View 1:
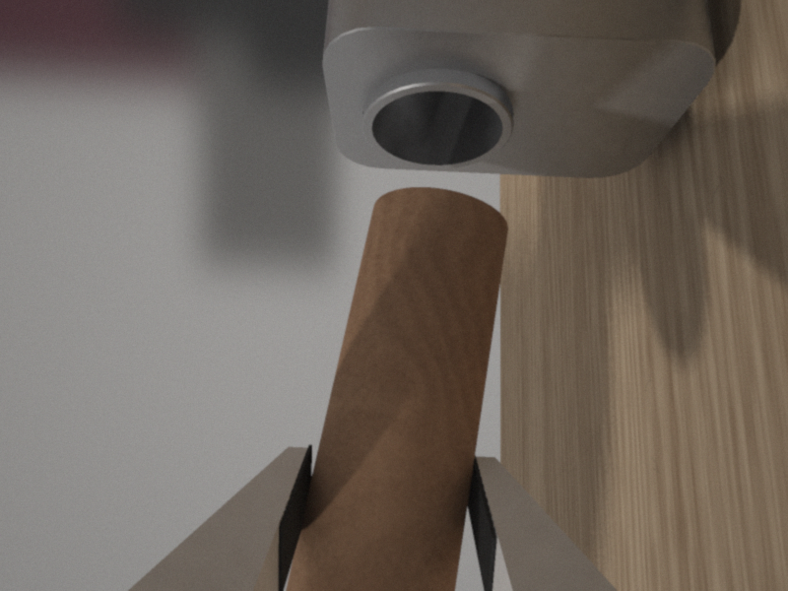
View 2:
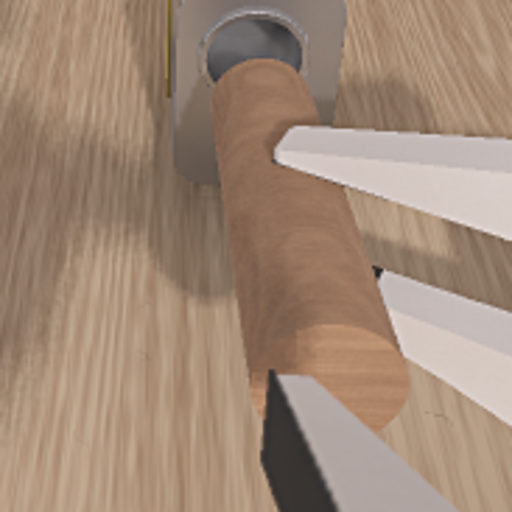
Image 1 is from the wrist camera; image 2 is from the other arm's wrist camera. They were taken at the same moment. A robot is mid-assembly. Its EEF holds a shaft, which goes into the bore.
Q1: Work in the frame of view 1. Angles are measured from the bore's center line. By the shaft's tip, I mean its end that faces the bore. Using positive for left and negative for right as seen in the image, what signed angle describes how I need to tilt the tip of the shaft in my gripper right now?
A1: 8°
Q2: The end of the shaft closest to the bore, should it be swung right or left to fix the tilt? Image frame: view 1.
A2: It should be swung left.
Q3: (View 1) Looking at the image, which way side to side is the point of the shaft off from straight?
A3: Right
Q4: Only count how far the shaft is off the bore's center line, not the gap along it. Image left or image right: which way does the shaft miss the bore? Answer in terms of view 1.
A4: Image right
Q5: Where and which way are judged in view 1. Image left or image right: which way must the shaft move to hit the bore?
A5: Image left
